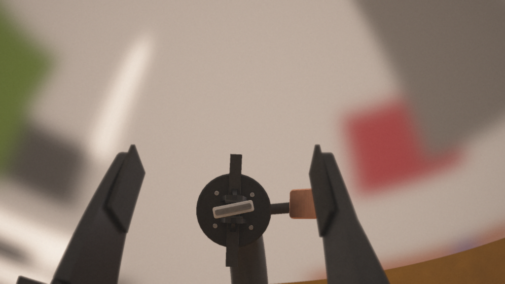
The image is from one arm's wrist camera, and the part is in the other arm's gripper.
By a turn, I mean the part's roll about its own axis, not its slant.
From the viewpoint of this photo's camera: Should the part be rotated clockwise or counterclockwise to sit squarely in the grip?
Clockwise
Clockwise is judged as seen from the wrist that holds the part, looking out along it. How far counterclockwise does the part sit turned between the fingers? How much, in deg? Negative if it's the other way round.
-14
